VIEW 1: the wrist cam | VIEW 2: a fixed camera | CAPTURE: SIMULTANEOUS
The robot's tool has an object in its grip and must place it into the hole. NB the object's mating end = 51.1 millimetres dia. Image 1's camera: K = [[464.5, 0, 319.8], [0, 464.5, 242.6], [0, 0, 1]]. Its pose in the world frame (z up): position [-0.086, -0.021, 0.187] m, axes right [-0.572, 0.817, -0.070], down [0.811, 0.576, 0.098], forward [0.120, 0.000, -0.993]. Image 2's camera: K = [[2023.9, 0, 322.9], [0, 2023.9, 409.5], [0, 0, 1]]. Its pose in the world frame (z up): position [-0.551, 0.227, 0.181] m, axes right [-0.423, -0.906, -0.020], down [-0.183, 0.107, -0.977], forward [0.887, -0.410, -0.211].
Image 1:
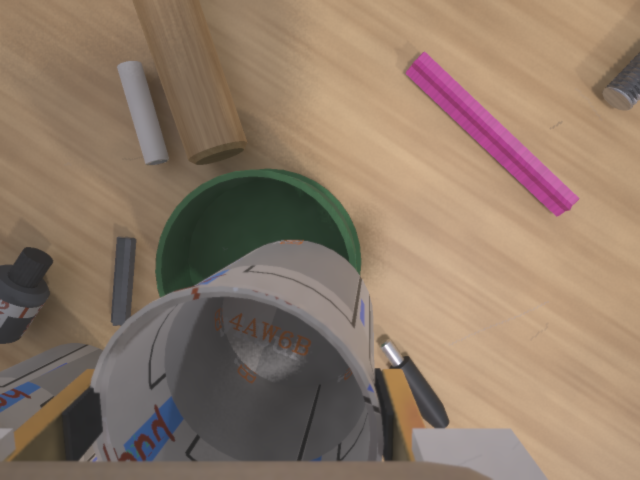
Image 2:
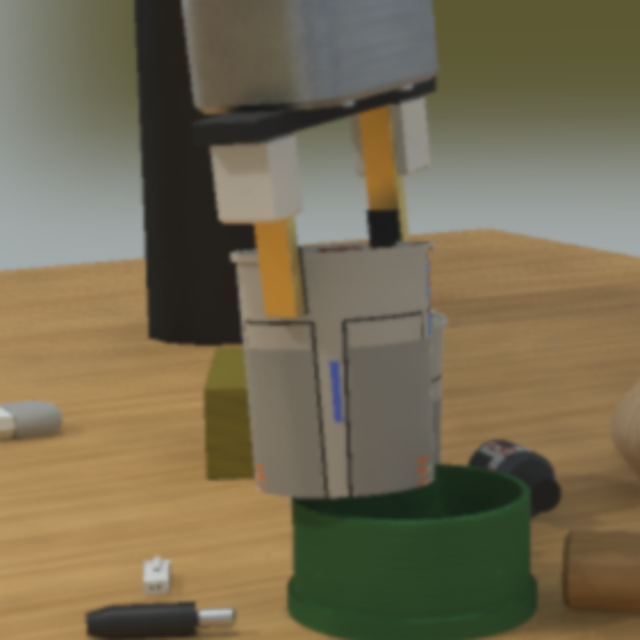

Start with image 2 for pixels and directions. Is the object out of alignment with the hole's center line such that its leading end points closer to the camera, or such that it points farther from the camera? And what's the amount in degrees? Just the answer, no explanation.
closer, 5°
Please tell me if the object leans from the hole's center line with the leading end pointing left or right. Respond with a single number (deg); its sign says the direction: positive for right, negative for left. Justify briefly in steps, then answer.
Leading end at (345, 482)
50 mm back along its center line: (335, 308)
If it were straight, that would be at (342, 309)
The difference has a component of 7.0 px left
At about 3.54 px/mm, that's 7.0 / 3.54 = 2.0 mm
Its rear end leans asin(2.0 / 50) = 2° that way, so its leading end points right
Answer: 2
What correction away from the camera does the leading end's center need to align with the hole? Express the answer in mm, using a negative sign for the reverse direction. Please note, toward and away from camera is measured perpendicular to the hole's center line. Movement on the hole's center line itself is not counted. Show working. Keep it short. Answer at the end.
Image 2: leading end at (345, 482), hole at (410, 490)
Image 1: leading end at (295, 316), hole at (254, 272)
Let g be the gap along the axis, d the offset away from image 2's camera, and s the offset to the right in image 2
s ≈ -18.8 mm
In image 2 it looks 2.6 mm out along the axis: 0.97 g + 0.25 d = 2.6
In image 1 it looks -1.9 mm out along the axis: 0.26 g + 0.95 d - 0.15 s = -1.9
Solving: g = 4.3 mm, d = -6.1 mm
Answer: 6.1
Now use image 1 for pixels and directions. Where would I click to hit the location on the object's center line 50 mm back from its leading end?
(254, 389)
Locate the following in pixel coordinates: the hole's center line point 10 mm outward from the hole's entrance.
(247, 278)
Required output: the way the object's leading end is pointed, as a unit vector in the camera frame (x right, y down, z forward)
[0.13, -0.18, 0.98]
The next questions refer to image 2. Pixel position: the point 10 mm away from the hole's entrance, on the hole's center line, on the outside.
(410, 457)
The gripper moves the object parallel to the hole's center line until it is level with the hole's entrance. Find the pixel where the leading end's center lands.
(345, 496)
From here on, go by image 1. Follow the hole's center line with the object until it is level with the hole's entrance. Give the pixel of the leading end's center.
(296, 313)
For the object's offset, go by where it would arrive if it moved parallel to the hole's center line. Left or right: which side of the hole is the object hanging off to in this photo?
right
